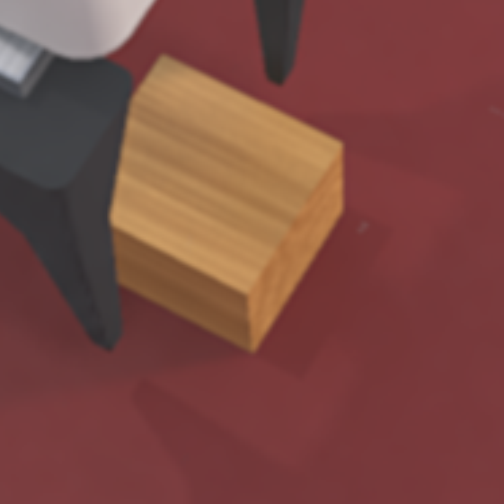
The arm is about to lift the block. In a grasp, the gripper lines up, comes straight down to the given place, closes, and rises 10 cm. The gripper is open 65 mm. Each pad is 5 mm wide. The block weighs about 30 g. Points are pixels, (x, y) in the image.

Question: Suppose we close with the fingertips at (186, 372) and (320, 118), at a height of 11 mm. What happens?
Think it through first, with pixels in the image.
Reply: Way in: clear.
The fingers overlap it by 19 mm from their tips.
Width at the pads: 38 mm
Once gripped, the pads press on it about 5° from head-on.
Weight: about 30 g
Center of mass: (208, 204), 12 mm horizontally from the middle of where it's gripped
The pads can hold that.
Answer: It's held firmly, and lifts cleanly.
